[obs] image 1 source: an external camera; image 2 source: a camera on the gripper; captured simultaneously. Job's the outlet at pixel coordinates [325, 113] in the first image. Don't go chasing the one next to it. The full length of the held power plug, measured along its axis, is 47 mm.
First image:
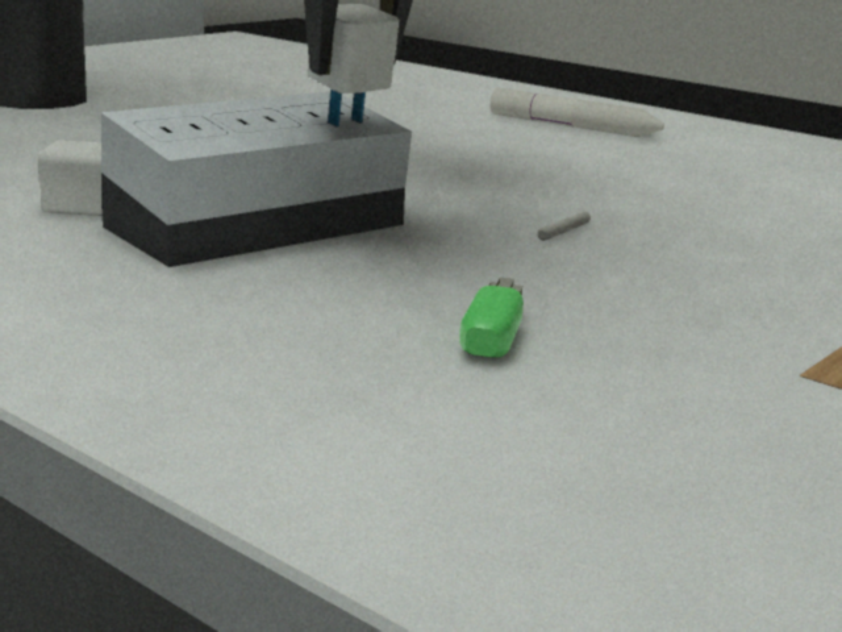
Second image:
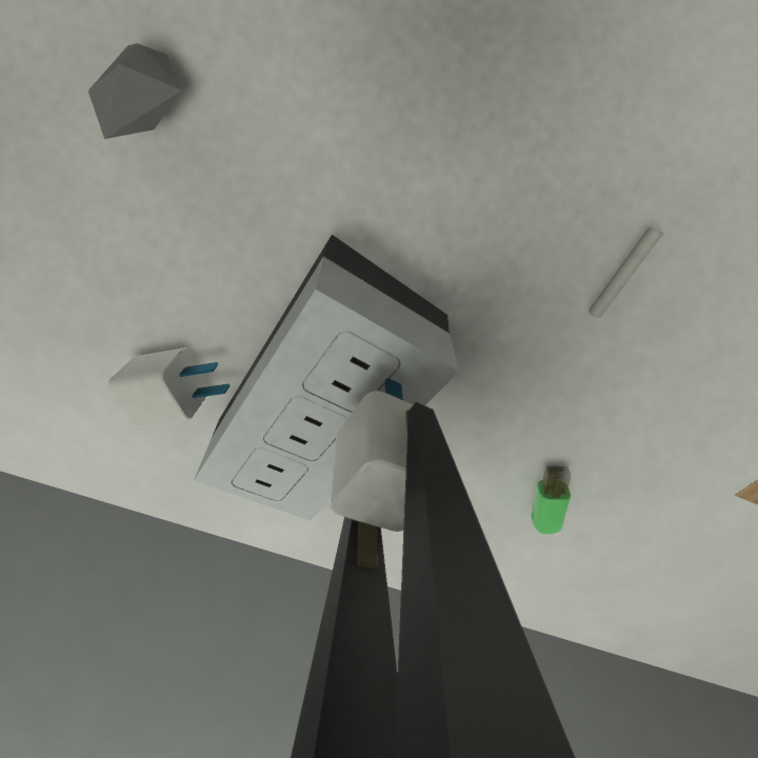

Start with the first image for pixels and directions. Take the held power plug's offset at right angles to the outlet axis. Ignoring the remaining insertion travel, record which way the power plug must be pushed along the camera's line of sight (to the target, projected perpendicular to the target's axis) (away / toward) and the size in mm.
Away, 12.2 mm
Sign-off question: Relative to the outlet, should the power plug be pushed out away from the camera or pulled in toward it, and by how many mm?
Out away from the camera, 12.2 mm
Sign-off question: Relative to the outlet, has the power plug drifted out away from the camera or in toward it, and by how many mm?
In toward the camera, 12.2 mm
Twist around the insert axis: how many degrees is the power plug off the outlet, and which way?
3.9°, counterclockwise
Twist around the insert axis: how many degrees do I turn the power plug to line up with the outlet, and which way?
3.9°, clockwise
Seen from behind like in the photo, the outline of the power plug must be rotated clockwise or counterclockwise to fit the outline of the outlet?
clockwise
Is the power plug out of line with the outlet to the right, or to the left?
right
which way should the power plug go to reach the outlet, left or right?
left
